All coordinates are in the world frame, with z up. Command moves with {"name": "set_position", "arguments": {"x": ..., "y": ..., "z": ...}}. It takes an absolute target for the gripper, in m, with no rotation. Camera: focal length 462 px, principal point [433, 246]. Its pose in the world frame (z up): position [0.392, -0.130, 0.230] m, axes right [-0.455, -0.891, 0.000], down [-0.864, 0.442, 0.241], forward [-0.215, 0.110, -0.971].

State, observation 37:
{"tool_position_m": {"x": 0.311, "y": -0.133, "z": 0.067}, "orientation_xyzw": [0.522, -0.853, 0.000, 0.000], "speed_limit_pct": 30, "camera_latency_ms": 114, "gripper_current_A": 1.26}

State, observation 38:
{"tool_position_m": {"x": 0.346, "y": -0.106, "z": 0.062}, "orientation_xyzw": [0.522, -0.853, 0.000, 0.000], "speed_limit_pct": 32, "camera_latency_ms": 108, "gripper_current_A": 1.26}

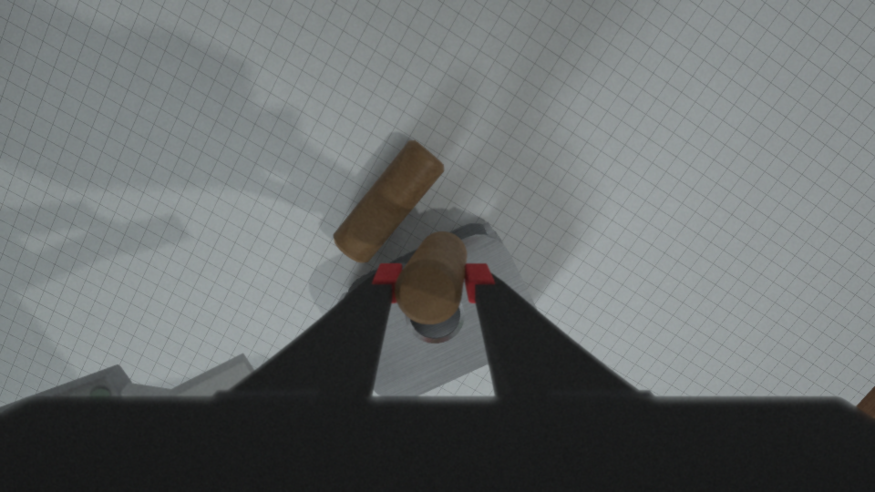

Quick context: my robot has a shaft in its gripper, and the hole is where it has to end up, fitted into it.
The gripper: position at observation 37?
{"x": 0.311, "y": -0.133, "z": 0.067}
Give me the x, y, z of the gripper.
{"x": 0.346, "y": -0.106, "z": 0.062}
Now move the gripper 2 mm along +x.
{"name": "set_position", "arguments": {"x": 0.348, "y": -0.106, "z": 0.062}}
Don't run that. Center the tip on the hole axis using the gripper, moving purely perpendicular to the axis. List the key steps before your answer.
Now at {"x": 0.346, "y": -0.106, "z": 0.062}
Move by {"x": -0.025, "y": 0.017, "z": 0.000}
x: 0.346 - 0.025 = 0.321
y: -0.106 + 0.017 = -0.089
z: 0.062 + 0.000 = 0.062
Answer: {"name": "set_position", "arguments": {"x": 0.321, "y": -0.089, "z": 0.062}}
